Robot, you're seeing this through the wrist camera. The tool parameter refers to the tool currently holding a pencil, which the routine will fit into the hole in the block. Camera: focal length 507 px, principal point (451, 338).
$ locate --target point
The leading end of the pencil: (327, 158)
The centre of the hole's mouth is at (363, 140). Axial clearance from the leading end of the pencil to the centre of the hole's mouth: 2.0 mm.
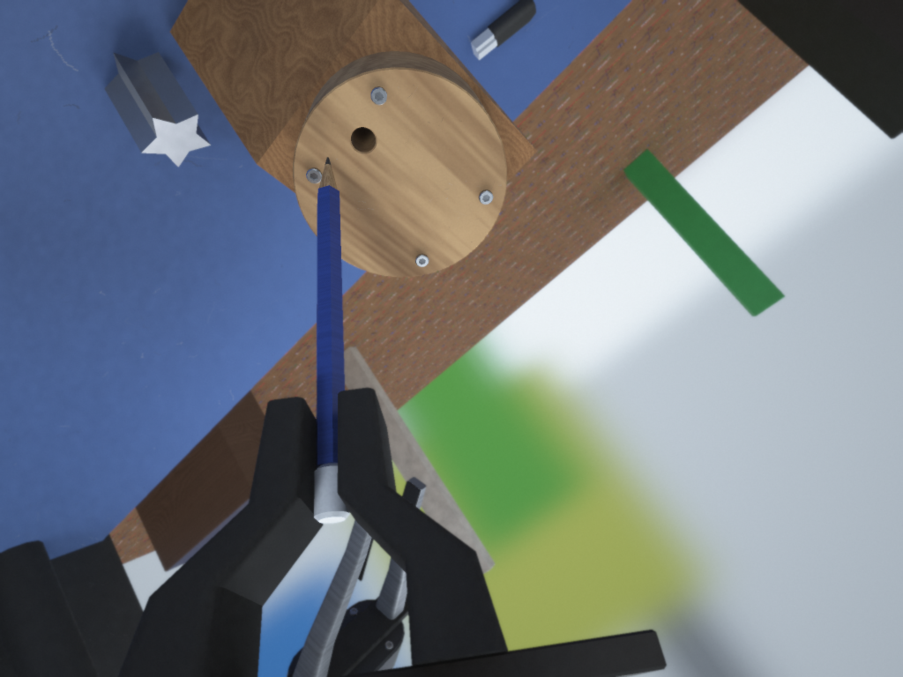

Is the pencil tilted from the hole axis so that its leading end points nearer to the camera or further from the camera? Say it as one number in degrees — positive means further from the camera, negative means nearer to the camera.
-19.5

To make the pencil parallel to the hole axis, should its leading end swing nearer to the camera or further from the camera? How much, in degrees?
further, 19.5°

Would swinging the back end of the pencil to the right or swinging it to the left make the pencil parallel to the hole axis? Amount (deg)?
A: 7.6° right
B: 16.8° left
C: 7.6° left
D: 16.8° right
C

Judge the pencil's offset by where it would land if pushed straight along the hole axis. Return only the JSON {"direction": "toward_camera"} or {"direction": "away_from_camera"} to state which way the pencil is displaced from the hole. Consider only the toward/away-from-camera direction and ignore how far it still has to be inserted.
{"direction": "away_from_camera"}

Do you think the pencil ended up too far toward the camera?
No
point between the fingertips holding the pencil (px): (331, 416)
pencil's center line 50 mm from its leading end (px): (329, 269)
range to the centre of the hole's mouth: 19.3 cm
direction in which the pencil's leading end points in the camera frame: [-0.13, -0.85, 0.51]
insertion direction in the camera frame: [-0.11, -0.61, 0.78]
